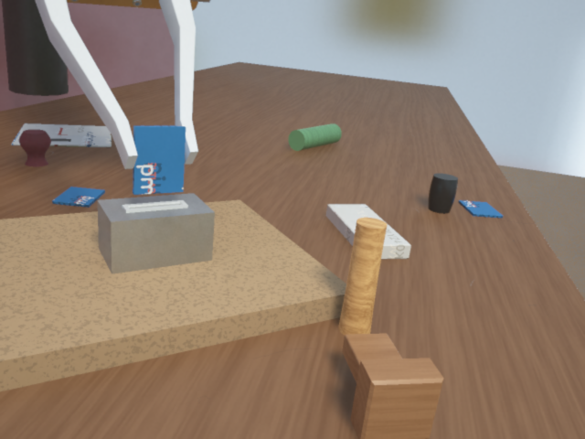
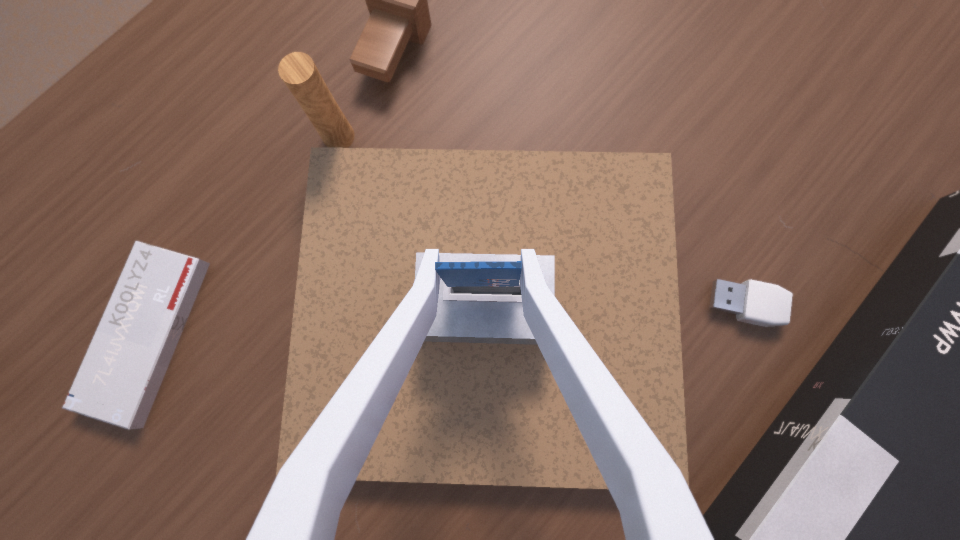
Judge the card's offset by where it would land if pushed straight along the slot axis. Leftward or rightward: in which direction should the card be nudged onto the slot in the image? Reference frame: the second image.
Rightward

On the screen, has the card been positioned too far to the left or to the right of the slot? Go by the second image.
It has been positioned too far to the left.

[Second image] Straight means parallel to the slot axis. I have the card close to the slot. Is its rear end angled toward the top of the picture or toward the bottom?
Bottom

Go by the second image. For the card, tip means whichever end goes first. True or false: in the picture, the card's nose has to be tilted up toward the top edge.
False

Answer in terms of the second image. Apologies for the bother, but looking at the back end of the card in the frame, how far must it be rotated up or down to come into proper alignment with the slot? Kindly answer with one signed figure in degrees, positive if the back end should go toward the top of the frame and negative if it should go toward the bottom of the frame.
+1.8°

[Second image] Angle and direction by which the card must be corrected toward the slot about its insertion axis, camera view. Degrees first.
1.7° clockwise

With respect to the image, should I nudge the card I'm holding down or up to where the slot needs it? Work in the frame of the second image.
down

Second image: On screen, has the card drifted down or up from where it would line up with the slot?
Up
